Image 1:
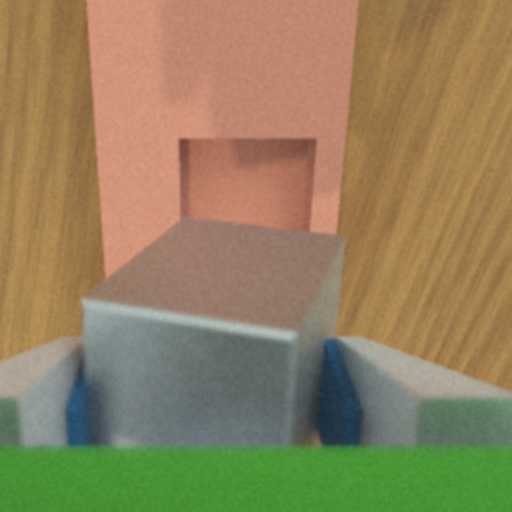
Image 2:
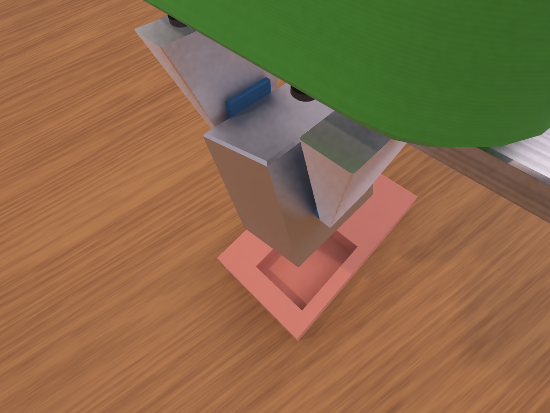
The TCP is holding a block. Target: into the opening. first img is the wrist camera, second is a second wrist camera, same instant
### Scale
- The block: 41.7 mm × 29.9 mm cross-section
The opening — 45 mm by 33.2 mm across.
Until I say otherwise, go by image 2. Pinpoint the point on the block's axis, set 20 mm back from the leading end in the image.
(299, 172)

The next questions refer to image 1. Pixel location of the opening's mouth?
(245, 224)

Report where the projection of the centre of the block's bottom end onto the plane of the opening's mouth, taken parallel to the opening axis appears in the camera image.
(244, 219)

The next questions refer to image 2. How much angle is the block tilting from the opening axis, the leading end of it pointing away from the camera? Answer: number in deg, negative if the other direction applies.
-18

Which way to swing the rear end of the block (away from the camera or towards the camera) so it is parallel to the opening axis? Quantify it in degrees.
18° towards

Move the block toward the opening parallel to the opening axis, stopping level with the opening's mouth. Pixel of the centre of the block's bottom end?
(307, 254)

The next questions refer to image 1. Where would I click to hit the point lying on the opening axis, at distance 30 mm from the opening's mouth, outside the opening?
(252, 282)

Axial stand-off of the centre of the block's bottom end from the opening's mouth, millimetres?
51 mm

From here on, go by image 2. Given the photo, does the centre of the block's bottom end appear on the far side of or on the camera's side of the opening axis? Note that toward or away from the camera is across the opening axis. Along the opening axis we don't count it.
Far side

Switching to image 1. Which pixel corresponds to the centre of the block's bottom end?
(257, 328)

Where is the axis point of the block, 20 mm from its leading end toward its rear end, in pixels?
(228, 377)

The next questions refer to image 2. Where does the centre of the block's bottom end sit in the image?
(307, 212)

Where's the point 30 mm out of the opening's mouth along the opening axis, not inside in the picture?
(306, 235)

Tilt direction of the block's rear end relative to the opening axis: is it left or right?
Left

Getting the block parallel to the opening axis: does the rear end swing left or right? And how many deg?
9° right

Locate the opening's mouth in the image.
(306, 256)

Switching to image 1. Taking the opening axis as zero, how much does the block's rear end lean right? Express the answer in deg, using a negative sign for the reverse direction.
-17

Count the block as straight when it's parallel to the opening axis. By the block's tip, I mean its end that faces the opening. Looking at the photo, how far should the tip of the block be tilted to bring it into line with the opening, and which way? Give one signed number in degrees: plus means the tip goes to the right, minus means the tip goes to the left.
-17°
